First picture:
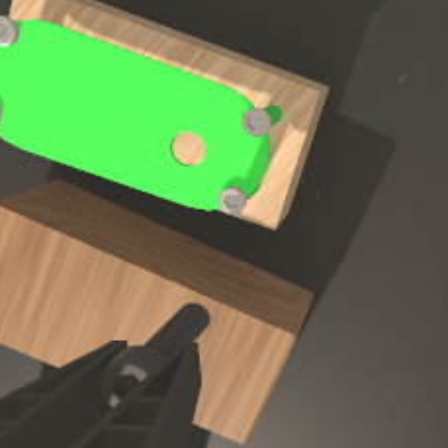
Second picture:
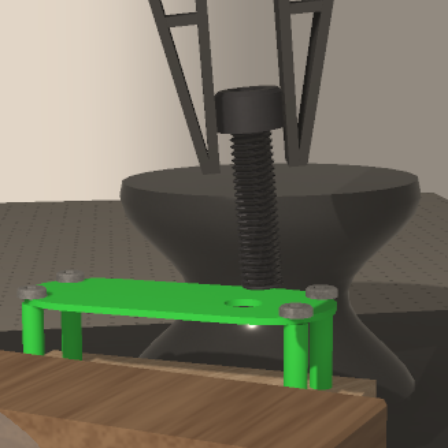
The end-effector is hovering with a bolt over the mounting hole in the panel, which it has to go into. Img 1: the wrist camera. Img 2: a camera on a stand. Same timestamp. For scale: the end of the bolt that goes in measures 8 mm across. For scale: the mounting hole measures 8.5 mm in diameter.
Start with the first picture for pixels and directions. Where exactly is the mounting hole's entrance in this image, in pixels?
(187, 149)

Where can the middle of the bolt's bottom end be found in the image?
(194, 317)

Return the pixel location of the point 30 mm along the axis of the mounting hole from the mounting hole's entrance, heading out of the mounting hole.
(145, 168)

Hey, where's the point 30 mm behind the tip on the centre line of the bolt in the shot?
(143, 373)

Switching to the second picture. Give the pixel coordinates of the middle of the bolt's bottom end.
(262, 285)

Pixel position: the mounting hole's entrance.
(243, 303)

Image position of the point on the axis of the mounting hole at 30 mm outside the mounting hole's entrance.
(243, 166)

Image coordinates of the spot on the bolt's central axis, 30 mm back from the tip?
(250, 127)

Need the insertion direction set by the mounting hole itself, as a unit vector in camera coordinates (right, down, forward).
[0.03, 0.98, 0.17]

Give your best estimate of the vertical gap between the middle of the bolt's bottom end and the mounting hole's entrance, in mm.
11.7 mm

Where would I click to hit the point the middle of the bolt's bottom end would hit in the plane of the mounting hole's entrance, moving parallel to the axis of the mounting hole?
(262, 346)

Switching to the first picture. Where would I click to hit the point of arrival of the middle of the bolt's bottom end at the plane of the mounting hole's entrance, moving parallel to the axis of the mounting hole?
(207, 301)

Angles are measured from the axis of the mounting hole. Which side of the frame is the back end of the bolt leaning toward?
Left

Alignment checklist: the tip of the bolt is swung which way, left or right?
right

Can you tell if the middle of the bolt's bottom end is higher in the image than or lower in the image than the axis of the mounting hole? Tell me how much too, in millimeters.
lower, 39.4 mm

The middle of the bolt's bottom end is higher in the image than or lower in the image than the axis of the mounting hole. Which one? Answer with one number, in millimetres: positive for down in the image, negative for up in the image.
39.4
